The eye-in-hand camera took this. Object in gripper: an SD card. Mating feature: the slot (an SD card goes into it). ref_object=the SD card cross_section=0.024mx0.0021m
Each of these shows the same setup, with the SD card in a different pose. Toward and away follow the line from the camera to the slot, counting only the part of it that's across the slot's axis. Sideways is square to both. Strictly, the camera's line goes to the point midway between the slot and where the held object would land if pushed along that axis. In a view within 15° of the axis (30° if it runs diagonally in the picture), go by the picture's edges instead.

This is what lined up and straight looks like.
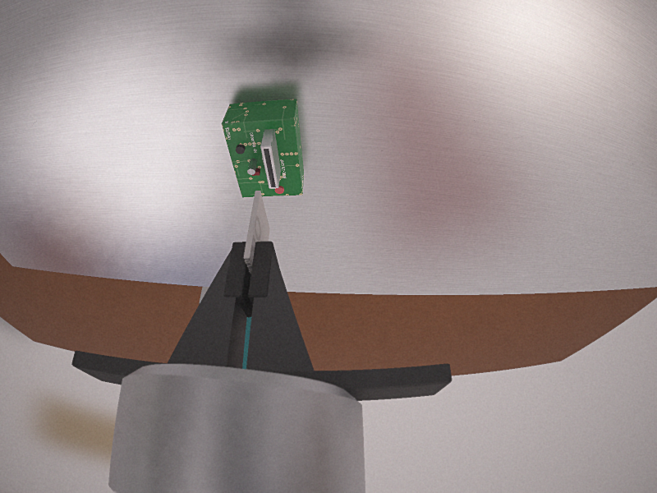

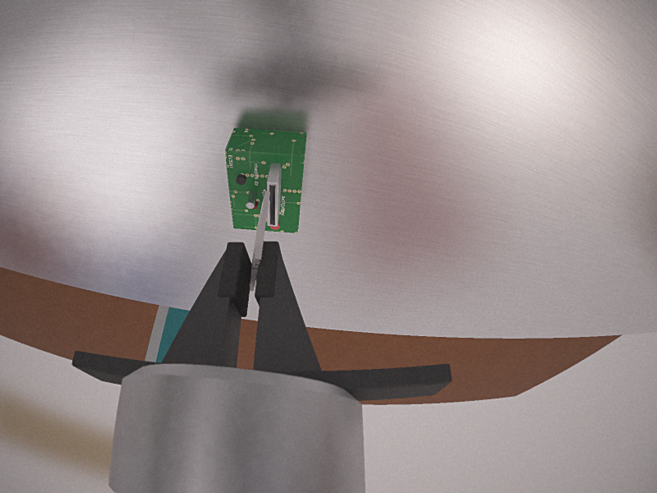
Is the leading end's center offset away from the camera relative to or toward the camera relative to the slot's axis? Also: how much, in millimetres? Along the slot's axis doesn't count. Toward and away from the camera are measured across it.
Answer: 3.0 mm toward

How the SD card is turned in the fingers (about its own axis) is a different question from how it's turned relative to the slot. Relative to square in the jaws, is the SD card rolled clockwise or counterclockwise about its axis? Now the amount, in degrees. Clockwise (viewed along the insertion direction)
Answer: 18 deg clockwise
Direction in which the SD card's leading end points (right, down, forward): [-0.01, -0.80, 0.60]

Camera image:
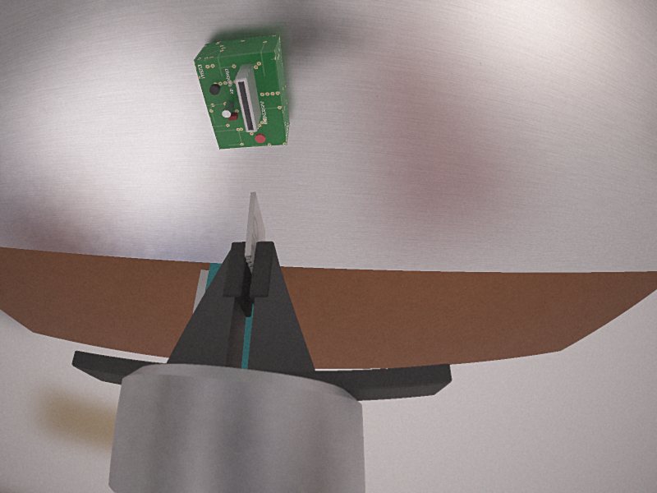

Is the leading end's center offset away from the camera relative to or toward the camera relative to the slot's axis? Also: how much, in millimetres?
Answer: 31.6 mm away

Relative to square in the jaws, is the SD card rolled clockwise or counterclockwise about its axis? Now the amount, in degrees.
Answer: 0 deg
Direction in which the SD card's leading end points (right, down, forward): [-0.10, -0.76, 0.64]

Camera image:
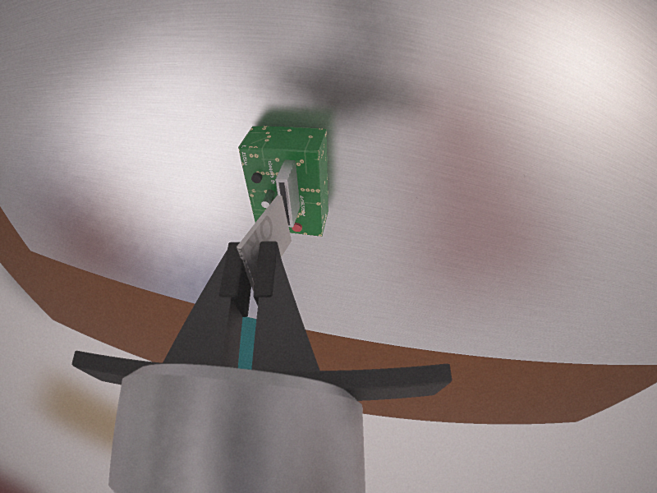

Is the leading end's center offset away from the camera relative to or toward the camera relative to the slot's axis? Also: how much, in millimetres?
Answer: 4.4 mm away

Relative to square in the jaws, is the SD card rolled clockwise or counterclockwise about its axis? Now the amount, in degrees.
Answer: 4 deg counterclockwise
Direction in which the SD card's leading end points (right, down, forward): [0.33, -0.64, 0.69]

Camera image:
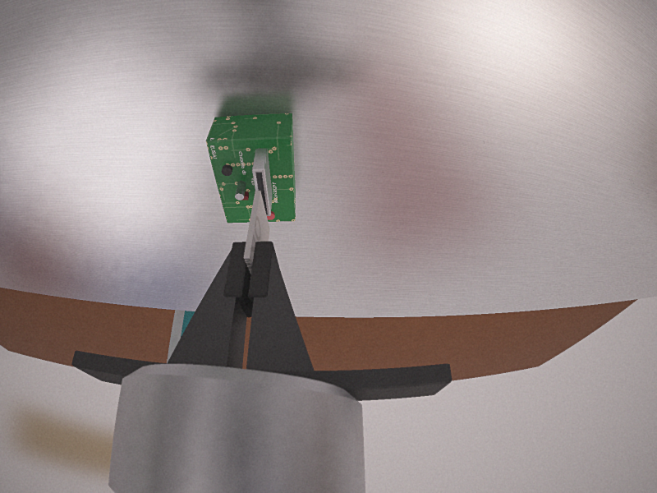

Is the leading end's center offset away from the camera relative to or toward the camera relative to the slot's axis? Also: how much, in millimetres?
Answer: 7.0 mm away

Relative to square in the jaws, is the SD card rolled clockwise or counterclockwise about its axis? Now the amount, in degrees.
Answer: 0 deg
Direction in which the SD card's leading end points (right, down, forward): [-0.01, -0.80, 0.60]

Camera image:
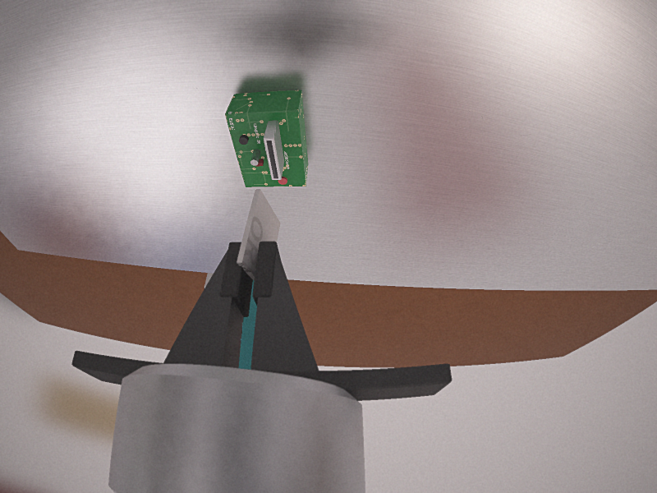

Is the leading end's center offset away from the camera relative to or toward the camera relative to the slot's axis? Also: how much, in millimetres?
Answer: 1.3 mm toward

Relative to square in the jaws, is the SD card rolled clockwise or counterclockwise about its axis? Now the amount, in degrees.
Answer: 11 deg counterclockwise
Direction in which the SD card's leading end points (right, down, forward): [0.09, -0.86, 0.50]

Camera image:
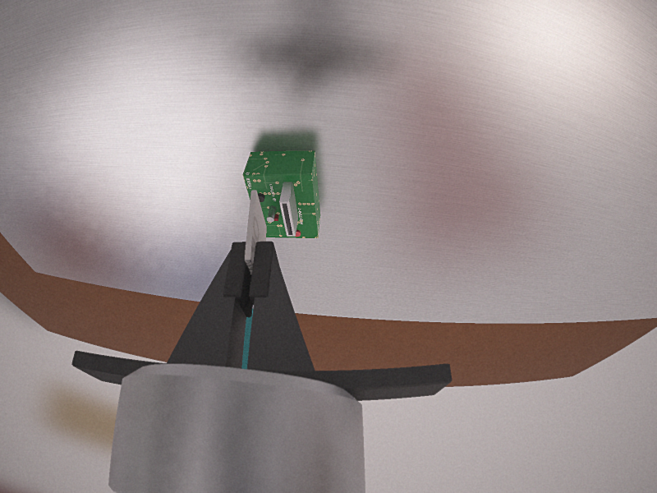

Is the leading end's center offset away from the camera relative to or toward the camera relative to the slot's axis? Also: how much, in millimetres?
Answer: 23.6 mm toward

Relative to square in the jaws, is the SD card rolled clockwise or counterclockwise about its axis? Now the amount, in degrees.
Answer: 0 deg
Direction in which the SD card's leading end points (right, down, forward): [-0.07, -0.82, 0.57]

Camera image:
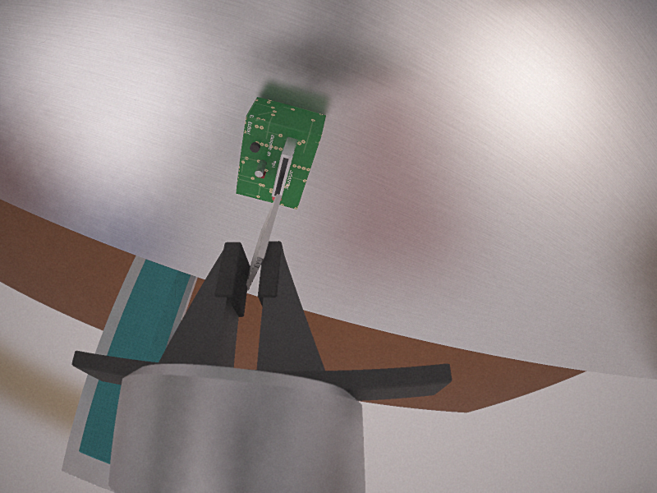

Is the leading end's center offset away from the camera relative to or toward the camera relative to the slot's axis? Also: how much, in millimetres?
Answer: 3.4 mm away

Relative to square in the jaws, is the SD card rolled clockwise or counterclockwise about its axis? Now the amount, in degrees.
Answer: 26 deg clockwise
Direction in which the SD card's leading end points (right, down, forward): [0.09, -0.75, 0.66]
